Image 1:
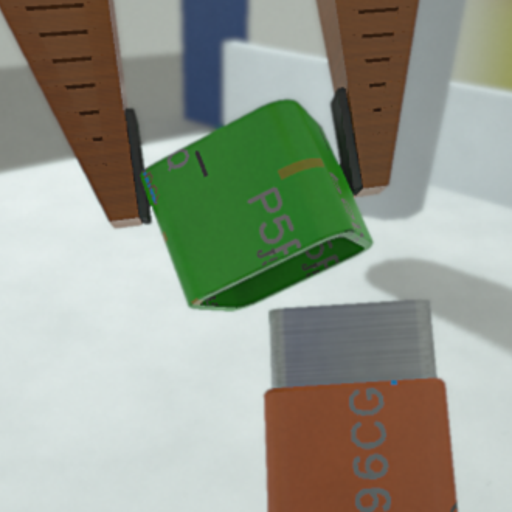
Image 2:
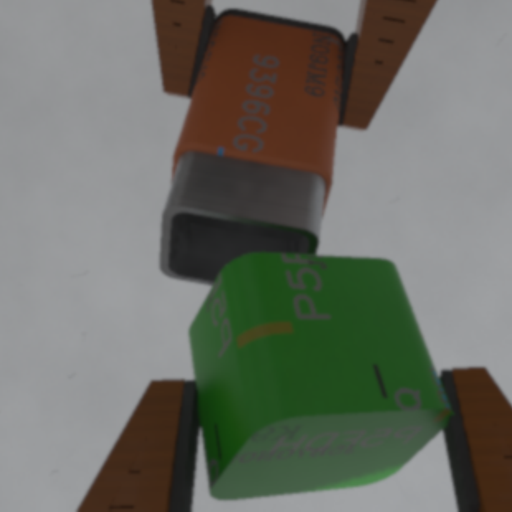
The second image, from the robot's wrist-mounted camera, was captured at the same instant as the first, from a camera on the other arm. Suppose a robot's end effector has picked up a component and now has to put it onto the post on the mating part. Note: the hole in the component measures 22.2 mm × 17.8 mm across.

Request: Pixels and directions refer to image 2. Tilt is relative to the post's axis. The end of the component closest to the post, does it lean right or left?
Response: It leans left.

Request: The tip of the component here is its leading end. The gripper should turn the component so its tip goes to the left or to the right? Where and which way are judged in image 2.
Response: So the tip goes to the right.

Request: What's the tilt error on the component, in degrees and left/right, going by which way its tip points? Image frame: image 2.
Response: 19.4° left

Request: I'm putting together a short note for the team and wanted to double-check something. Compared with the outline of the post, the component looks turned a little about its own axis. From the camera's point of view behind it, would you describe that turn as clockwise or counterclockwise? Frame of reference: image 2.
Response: Clockwise

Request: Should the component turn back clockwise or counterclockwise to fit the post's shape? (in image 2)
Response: counterclockwise

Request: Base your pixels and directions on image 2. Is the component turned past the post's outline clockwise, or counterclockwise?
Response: clockwise

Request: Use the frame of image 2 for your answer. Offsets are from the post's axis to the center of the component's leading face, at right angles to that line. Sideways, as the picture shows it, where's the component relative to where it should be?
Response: Too far right

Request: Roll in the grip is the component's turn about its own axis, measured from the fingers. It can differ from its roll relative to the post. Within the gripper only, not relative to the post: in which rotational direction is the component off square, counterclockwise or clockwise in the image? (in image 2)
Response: Clockwise

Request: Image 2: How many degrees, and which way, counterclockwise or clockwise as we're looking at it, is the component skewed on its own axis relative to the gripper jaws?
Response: 25.6 degrees clockwise
